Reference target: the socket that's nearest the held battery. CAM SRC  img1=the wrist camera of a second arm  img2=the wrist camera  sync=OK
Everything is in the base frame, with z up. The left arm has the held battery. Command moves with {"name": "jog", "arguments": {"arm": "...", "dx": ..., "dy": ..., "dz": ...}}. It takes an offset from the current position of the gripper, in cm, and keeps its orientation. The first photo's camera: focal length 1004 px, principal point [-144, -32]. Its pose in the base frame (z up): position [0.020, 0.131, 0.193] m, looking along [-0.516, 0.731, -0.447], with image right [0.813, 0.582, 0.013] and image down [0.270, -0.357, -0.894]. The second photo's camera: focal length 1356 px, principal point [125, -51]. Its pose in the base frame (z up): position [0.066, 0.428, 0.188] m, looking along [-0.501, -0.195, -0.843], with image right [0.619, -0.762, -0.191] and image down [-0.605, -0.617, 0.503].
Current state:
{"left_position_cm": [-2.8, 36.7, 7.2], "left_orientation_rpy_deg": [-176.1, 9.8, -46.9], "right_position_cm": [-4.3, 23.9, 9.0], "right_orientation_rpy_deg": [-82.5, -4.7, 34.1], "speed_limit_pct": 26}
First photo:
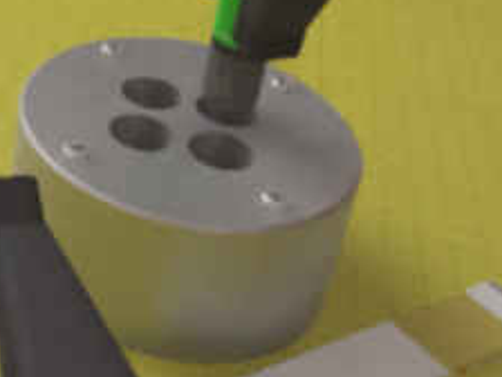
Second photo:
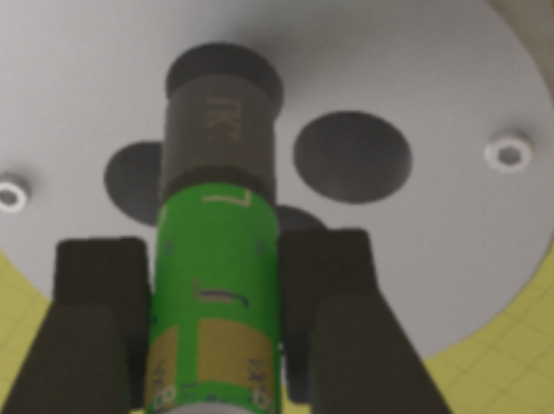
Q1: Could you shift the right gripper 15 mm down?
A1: {"name": "jog", "arguments": {"arm": "right", "dx": 0.0, "dy": 0.0, "dz": -1.5}}
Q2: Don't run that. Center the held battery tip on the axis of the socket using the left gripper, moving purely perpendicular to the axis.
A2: {"name": "jog", "arguments": {"arm": "left", "dx": 0.0, "dy": 0.0, "dz": 0.0}}
